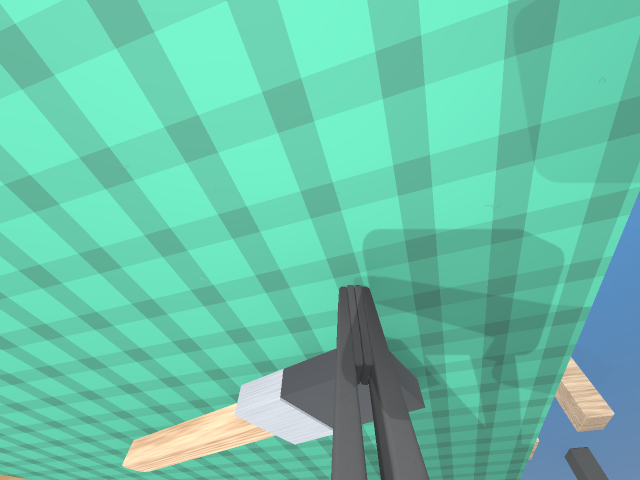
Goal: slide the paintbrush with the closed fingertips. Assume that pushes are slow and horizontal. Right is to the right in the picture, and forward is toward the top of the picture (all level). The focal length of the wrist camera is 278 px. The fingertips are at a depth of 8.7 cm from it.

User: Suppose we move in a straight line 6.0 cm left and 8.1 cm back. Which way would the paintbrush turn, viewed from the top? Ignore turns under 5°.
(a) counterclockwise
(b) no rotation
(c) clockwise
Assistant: b

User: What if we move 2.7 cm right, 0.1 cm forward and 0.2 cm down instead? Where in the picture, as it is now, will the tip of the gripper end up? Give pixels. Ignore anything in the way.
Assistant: [437, 287]
